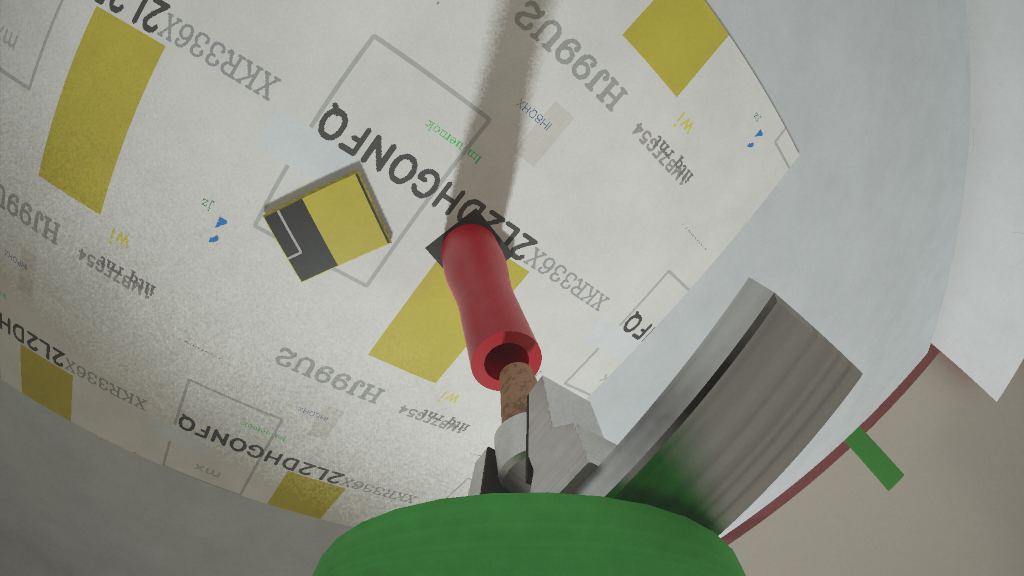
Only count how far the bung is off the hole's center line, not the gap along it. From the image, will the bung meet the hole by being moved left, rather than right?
Yes
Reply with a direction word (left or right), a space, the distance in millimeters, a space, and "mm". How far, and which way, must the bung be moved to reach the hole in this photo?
left 1.2 mm
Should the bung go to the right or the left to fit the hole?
It should go to the left.
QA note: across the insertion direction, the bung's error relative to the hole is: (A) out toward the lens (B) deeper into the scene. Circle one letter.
B
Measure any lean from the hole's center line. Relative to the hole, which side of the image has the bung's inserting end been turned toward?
Right
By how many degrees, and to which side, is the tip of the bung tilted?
4° to the right
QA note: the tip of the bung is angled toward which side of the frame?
Right
